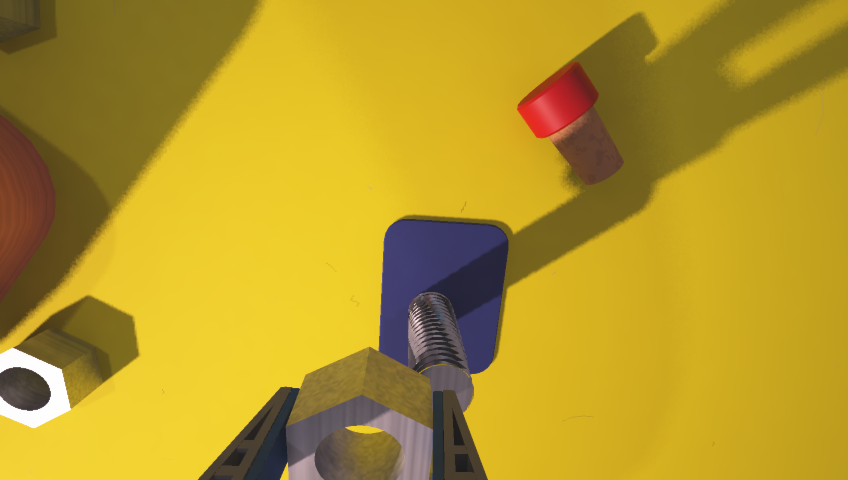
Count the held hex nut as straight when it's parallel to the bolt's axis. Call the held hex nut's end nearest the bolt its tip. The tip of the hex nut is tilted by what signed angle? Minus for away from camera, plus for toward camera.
+4.2°

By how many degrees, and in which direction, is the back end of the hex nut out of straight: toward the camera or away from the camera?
4.2°, away from the camera

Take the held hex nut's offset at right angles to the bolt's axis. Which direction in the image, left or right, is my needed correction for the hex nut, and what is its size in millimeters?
Right, 20.8 mm

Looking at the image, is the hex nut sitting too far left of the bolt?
Yes

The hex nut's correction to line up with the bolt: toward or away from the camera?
Away
